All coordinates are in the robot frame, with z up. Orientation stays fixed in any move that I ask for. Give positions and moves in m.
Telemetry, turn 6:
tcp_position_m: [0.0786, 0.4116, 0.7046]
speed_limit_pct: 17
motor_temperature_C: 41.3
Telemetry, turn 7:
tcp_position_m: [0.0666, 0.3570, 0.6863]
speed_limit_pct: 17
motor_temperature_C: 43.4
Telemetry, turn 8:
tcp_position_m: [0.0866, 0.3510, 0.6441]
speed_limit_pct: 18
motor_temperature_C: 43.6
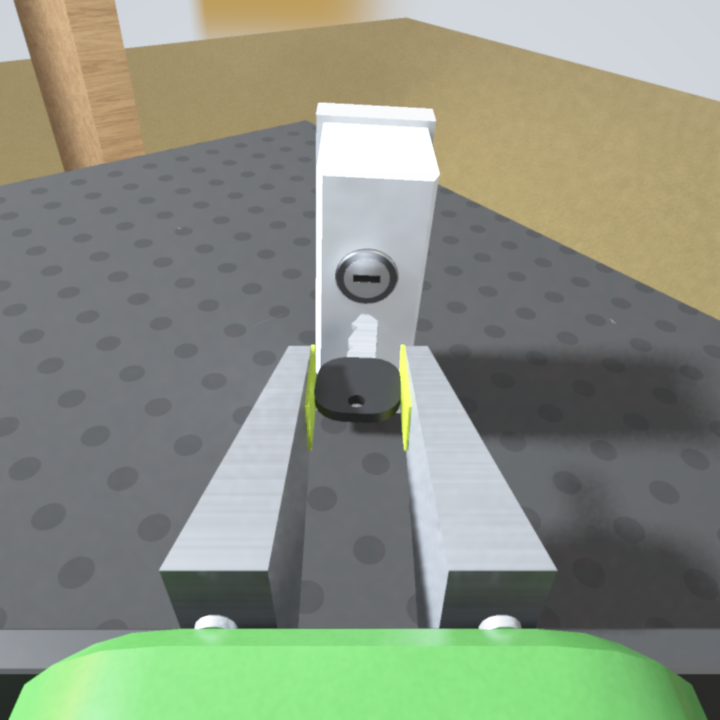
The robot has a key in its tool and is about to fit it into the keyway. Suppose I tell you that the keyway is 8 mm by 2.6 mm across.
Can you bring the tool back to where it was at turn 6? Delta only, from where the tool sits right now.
[-0.0080, 0.0606, 0.0605]
